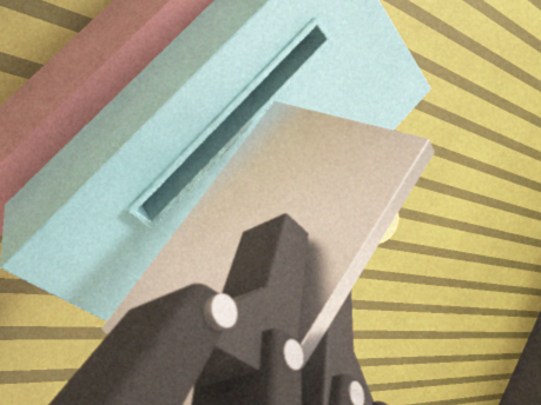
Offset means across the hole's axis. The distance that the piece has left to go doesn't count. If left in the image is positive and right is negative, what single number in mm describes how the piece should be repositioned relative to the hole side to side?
-15.4 mm
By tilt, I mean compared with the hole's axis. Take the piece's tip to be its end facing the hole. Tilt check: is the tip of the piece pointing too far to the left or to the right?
left
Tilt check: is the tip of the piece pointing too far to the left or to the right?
left
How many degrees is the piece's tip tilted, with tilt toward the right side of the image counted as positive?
-17°
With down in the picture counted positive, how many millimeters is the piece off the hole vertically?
17.9 mm
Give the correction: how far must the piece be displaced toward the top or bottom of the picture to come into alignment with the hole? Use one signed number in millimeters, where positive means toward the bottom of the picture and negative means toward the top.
-17.9 mm
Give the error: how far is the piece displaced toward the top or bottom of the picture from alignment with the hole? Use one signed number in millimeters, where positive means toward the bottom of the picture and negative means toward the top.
+17.9 mm
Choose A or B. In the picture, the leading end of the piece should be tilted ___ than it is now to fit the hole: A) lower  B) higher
A
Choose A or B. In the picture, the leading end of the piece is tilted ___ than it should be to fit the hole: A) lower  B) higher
B
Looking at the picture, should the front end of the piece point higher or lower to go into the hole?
lower
